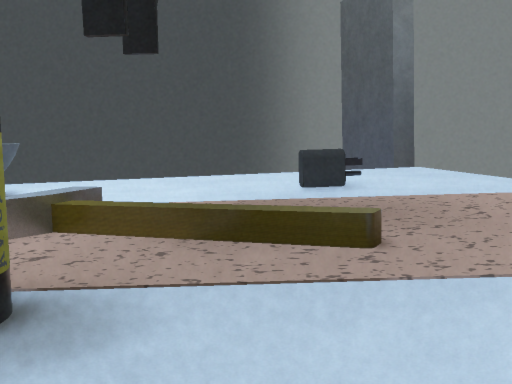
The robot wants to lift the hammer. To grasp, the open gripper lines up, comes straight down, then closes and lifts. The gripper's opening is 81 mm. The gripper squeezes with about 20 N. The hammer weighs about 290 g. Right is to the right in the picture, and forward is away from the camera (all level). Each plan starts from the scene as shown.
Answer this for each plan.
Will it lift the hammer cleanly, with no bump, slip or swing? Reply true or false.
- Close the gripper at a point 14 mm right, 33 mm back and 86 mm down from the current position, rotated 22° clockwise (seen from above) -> false
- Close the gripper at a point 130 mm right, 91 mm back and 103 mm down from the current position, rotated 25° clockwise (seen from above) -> false
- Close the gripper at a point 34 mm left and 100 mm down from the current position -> true
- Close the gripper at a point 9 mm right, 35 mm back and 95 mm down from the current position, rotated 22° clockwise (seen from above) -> true
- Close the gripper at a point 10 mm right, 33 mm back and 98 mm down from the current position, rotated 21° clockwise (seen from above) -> true
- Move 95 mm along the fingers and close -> false
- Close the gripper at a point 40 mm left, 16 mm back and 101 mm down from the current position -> false
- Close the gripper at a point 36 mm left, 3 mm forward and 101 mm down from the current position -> true
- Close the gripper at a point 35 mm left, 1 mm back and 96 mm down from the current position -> true
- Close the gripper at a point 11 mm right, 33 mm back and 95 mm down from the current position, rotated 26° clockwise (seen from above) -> true
